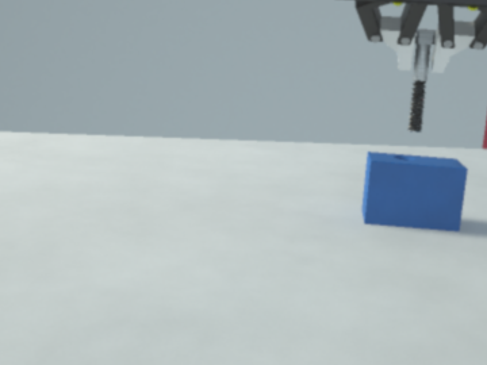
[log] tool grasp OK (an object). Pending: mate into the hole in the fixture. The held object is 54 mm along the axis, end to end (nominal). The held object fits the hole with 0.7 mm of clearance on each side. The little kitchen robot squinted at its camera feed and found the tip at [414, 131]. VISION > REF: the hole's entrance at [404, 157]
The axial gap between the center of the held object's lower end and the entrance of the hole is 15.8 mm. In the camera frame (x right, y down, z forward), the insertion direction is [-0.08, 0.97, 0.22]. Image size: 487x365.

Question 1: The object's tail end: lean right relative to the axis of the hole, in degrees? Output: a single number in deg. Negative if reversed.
-1
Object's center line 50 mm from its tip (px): [424, 37]
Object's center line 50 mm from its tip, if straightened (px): [425, 37]
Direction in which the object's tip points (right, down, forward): [-0.07, 0.98, 0.21]
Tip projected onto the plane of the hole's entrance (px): [411, 159]
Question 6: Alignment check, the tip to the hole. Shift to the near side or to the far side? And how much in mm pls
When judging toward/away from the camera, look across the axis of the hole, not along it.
Hard to tell from this view: probably between 5.0 mm to the near side and 13.0 mm to the far side. A closer look or another angle would help.
